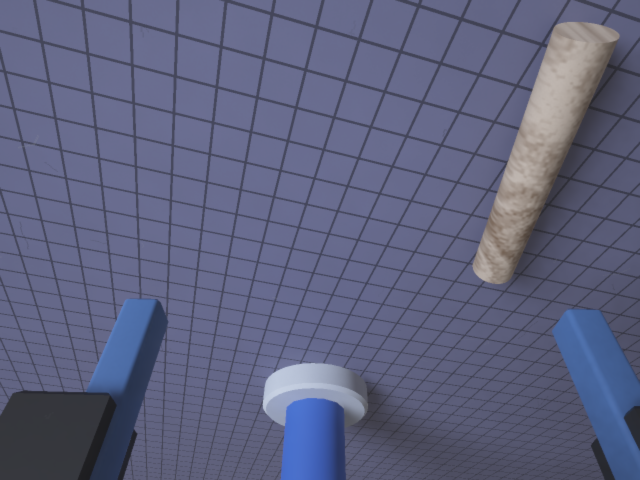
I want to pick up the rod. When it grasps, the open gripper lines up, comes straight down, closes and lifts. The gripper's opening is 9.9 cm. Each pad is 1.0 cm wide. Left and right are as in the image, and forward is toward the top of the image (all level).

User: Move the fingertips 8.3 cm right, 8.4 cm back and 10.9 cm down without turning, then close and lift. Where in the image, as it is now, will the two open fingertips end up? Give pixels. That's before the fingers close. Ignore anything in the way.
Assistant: (401, 245) and (576, 249)

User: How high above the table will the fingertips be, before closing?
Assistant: 0.6 cm

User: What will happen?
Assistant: It's held firmly, and lifts cleanly.

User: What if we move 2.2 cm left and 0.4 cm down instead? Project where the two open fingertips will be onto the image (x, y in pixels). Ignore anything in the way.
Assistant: (85, 293) and (463, 302)

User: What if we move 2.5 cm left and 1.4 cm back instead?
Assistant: (91, 338) and (447, 347)

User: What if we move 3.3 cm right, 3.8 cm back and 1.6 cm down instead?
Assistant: (302, 340) and (593, 347)
